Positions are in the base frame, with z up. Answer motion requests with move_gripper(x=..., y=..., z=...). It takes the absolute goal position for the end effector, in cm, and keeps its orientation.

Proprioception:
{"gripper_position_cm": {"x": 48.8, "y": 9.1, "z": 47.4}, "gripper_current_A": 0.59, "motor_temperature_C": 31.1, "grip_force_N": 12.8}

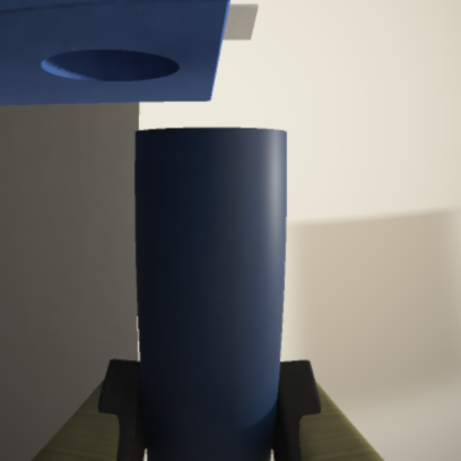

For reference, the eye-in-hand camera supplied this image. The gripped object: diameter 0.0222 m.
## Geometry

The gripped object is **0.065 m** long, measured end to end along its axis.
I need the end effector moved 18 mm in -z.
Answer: move_gripper(x=48.8, y=9.1, z=45.6)
